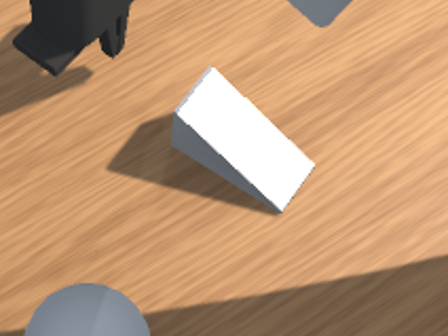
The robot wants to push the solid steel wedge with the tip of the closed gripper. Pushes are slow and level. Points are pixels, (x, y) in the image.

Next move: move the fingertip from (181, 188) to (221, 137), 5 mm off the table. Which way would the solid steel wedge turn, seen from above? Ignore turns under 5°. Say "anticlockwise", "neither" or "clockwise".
clockwise
